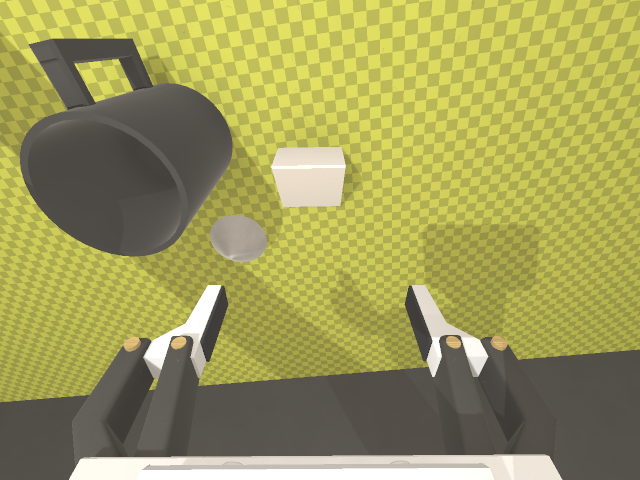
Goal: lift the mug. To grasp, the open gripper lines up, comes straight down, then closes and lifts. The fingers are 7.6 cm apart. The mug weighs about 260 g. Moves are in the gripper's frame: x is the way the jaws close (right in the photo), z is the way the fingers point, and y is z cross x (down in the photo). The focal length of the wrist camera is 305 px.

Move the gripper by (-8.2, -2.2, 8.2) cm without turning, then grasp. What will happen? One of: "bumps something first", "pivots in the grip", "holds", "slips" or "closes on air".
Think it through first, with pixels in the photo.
Open fingertips: (118, 172) and (244, 172)
Their height above the table: 7.6 cm
Way in: clear.
The fingers overlap it by 2.8 cm from their tips.
Width at the pads: 0.3 cm
Once gripped, the pads press on it head-on.
Weight: about 260 g
Center of mass: (153, 148), 4.0 cm horizontally from the middle of where it's gripped
The pads can hold that.
Answer: holds

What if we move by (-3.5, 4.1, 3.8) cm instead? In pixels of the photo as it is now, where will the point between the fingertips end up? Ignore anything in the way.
(258, 300)

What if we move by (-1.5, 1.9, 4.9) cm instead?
(291, 259)
